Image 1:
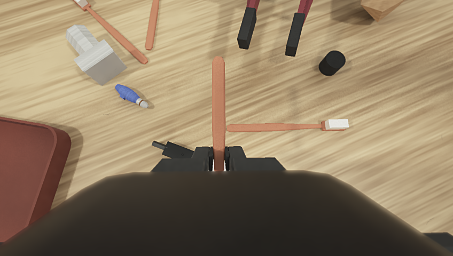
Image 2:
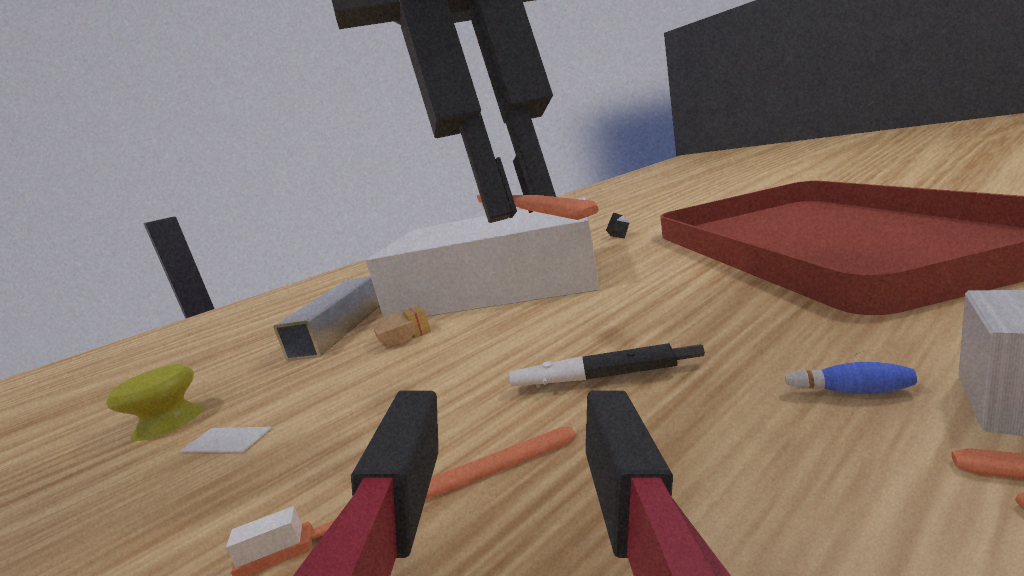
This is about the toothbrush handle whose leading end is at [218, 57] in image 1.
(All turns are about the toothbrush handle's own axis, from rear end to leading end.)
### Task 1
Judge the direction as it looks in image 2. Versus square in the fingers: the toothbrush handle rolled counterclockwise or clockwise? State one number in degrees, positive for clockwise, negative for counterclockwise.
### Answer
-6
